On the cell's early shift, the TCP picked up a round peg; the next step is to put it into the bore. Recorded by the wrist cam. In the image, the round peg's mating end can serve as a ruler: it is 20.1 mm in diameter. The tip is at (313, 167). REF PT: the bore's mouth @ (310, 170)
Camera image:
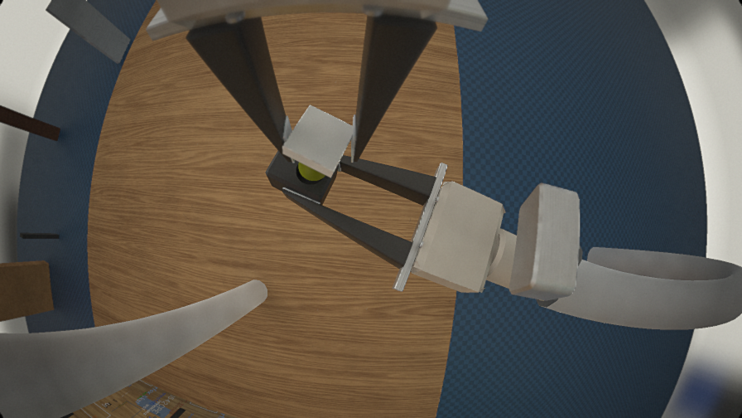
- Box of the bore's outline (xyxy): [296, 157, 325, 184]
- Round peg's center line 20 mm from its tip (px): (316, 155)
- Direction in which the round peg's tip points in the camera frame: [-0.29, 0.20, 0.94]
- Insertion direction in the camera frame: [-0.20, 0.23, 0.95]
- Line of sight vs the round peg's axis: 21°
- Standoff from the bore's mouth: 8 mm
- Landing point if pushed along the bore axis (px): (313, 171)
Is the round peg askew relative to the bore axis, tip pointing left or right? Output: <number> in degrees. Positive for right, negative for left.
-5
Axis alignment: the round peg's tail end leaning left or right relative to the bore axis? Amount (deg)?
5° right
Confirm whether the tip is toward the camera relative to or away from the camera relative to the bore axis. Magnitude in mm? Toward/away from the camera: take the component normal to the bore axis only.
1 mm toward
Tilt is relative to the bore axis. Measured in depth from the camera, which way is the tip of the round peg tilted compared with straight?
Away from the camera
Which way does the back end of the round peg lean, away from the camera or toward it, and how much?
Toward the camera, 2 degrees.
